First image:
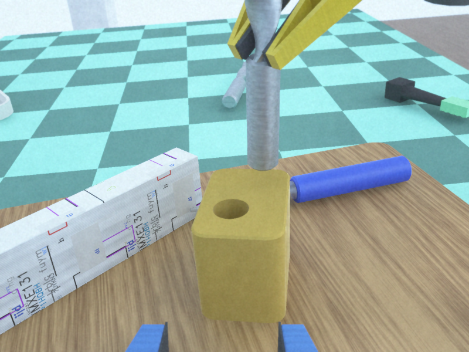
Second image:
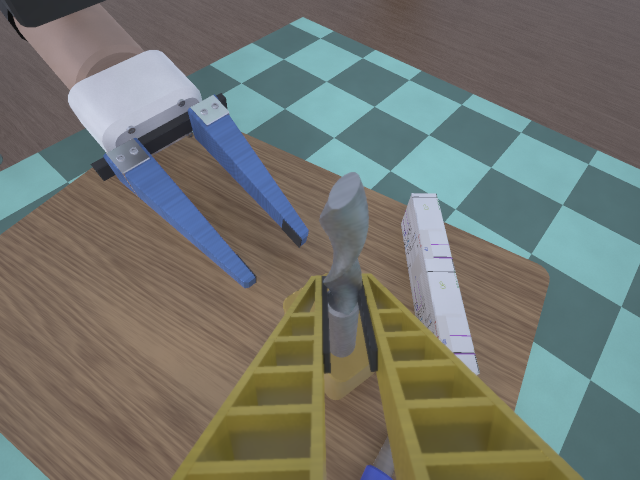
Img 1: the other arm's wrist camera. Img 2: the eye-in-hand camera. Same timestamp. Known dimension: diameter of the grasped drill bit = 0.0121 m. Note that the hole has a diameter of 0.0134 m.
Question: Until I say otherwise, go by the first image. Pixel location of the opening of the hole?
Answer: (230,208)
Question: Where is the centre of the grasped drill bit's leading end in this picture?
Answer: (262,164)
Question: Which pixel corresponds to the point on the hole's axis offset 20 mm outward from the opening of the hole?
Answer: (227,160)
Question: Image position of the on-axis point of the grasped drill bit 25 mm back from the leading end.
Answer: (263,105)
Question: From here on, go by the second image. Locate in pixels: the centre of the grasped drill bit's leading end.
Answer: (341,344)
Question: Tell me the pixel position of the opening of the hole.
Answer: (332,306)
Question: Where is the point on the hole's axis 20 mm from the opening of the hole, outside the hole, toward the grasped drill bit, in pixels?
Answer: (335,287)
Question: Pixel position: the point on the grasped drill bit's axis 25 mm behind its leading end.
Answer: (341,321)
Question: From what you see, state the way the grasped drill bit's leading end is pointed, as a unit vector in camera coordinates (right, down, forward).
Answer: [0.04, 0.58, 0.81]
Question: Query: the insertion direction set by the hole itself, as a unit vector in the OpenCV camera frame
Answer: [-0.02, 0.56, 0.83]
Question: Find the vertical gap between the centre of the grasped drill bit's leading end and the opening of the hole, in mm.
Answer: 8.4 mm
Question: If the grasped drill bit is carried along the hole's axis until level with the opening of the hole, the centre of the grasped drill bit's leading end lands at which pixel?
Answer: (339,350)
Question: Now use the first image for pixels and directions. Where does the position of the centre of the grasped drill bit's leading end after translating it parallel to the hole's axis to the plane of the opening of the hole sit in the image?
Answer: (263,183)
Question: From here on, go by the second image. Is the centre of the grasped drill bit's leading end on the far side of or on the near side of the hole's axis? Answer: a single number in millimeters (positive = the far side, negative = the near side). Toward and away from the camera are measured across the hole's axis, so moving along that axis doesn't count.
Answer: -20.8
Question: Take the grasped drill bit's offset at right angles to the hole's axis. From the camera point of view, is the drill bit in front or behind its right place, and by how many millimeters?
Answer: In front, 20.8 mm
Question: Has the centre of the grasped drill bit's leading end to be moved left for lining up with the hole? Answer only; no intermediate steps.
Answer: yes
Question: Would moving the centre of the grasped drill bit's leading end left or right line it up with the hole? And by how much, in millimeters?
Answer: left, 6.6 mm
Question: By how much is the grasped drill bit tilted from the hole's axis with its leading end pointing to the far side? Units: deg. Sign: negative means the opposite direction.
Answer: -1
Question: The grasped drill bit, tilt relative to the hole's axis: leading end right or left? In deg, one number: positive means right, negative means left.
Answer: +4
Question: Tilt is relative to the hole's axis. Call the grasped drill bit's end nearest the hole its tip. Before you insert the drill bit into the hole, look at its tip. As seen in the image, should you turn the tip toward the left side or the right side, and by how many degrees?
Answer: The left side, 4 degrees
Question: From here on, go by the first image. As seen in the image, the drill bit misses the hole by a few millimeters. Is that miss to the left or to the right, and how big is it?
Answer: To the right, 13.0 mm
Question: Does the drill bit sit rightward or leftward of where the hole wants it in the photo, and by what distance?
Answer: Rightward, 13.0 mm
